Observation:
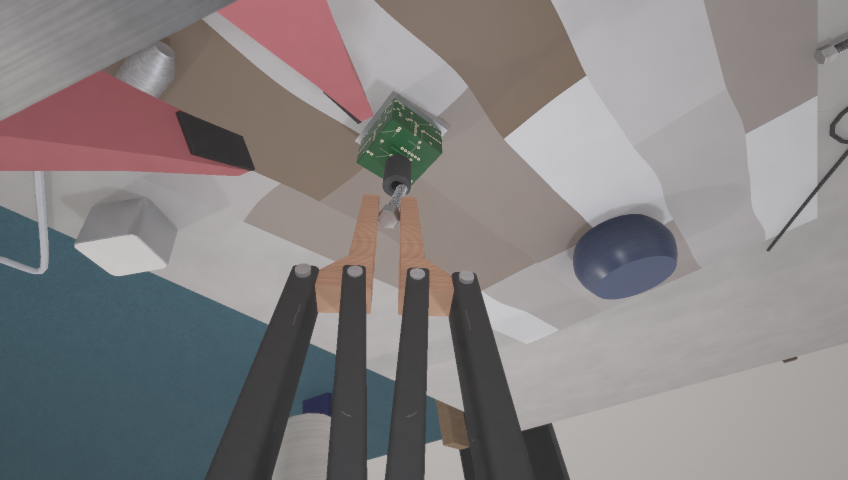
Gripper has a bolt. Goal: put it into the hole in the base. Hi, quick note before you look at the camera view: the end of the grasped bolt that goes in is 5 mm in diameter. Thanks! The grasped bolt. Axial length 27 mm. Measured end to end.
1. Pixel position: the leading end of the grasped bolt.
(402, 189)
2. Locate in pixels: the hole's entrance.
(396, 187)
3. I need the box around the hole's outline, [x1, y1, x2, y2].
[390, 182, 402, 191]
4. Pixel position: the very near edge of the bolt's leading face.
(402, 184)
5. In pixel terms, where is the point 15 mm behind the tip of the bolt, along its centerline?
(394, 205)
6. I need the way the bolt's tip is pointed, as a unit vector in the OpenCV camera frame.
[0.15, -0.54, 0.83]
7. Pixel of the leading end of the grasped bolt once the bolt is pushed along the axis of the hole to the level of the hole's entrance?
(402, 186)
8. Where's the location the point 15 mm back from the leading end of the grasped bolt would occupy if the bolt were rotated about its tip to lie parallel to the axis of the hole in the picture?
(400, 211)
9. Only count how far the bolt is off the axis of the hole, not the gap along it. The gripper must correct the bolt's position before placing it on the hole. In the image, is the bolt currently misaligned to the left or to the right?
To the right
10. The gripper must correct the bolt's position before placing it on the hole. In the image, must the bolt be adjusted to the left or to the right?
To the left
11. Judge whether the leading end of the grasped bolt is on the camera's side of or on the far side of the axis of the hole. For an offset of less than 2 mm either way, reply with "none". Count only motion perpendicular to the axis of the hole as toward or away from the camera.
none
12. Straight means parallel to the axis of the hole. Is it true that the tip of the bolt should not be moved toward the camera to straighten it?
No
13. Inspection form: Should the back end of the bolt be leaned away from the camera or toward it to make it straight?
The back end should be leaned 11° away from the camera.
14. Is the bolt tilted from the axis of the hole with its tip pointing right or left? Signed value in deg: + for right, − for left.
10
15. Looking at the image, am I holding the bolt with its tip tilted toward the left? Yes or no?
No
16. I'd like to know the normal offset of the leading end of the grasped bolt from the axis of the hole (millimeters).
3
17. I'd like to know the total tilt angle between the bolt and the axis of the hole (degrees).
15
